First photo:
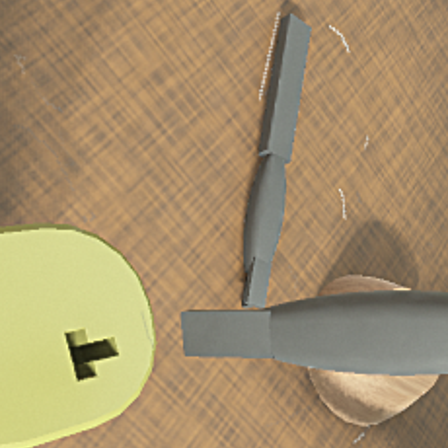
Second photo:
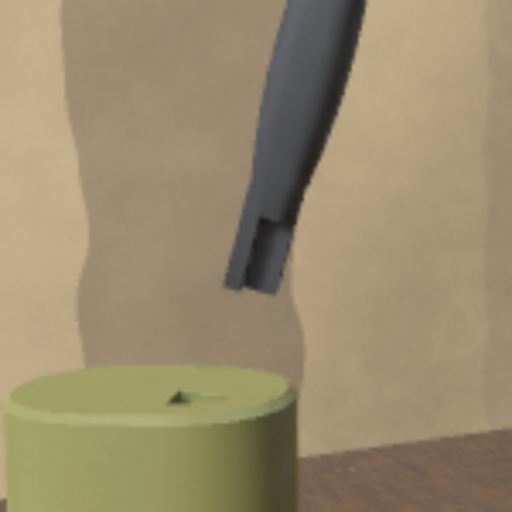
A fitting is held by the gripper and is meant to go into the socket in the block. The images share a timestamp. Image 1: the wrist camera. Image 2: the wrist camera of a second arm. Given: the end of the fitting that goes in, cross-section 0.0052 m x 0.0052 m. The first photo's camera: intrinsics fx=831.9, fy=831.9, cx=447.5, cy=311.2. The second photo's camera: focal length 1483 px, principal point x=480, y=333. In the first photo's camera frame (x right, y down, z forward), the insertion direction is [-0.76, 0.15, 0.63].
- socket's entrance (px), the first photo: x=94, y=351
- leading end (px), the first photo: x=195, y=330
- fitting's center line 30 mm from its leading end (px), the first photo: x=435, y=332
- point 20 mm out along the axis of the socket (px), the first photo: x=189, y=328
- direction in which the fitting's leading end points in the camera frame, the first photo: [-0.94, 0.00, 0.34]
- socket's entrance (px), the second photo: x=200, y=397
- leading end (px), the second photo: x=252, y=286
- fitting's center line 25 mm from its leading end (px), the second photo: x=312, y=60
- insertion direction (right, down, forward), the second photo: [0.00, 0.98, 0.19]
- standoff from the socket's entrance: 12.1 mm
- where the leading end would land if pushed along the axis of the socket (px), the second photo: x=255, y=399
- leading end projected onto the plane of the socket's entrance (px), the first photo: x=140, y=343

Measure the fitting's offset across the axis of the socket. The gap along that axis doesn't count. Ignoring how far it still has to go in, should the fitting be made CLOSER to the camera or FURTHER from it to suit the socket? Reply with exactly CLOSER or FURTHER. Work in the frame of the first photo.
CLOSER

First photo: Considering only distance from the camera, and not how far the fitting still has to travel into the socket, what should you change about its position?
Move it closer to the camera

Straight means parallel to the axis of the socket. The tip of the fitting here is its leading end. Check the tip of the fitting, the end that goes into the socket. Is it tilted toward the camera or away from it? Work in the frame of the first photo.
Toward the camera

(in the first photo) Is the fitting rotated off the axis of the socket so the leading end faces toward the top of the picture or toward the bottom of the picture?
up

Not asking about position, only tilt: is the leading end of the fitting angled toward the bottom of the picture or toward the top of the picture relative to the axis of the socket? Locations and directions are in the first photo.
up

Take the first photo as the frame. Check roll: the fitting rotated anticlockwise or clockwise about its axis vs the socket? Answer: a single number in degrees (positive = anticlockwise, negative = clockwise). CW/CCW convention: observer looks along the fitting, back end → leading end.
-1

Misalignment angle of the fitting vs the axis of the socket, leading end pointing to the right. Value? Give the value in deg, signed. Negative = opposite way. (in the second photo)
-14

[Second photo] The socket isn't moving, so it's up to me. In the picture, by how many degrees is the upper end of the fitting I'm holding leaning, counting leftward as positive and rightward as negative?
-14°
